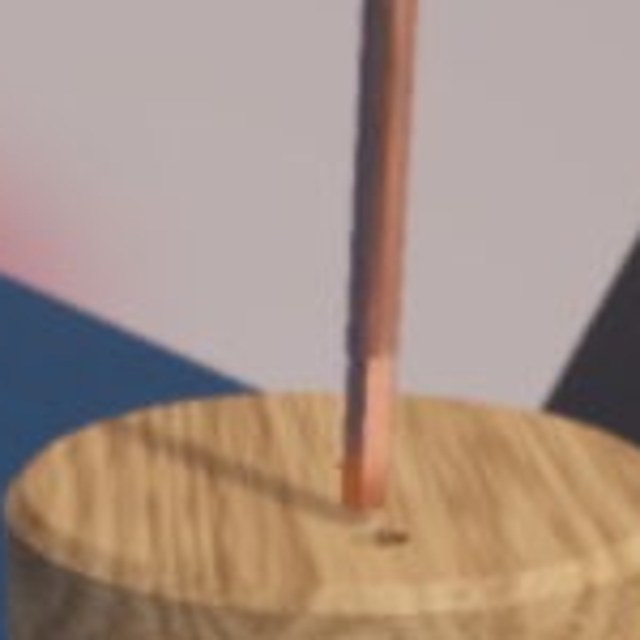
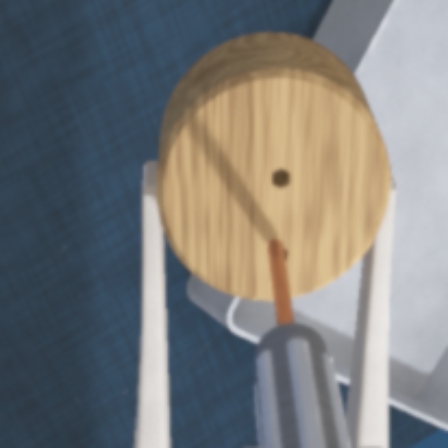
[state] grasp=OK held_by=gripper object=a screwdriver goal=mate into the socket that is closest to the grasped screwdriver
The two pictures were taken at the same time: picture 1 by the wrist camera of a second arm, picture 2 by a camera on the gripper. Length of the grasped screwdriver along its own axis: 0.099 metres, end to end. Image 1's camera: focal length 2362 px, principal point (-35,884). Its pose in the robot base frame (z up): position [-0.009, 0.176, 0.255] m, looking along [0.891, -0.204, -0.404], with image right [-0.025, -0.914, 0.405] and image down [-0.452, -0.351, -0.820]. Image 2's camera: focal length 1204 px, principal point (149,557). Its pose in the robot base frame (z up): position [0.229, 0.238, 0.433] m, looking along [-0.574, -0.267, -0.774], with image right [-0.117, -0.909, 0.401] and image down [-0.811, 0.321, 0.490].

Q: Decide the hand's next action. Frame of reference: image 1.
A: Twist the screwdriver 12° anticlockwise, as seen from its tail end. Shift the screwdriver 1.1 mm to the right and 2.5 mm toward the viewer. Then push it straight in.
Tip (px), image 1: (363,504)
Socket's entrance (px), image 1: (379,536)
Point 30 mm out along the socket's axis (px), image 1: (403,42)
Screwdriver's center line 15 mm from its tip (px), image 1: (375,271)
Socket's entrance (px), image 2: (278,255)
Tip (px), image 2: (275,245)
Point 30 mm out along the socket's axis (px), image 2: (286,316)
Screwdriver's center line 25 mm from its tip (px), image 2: (282,297)
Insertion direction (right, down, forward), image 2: [0.03, -0.58, 0.81]
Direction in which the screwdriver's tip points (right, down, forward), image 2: [0.03, -0.59, 0.80]
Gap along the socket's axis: 1.3 mm
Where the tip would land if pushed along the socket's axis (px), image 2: (274,243)
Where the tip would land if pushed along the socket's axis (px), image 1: (362,523)

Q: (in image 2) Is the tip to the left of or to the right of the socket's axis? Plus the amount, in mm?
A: 0.4 mm left

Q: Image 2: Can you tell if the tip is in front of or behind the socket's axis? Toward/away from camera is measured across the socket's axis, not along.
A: In front
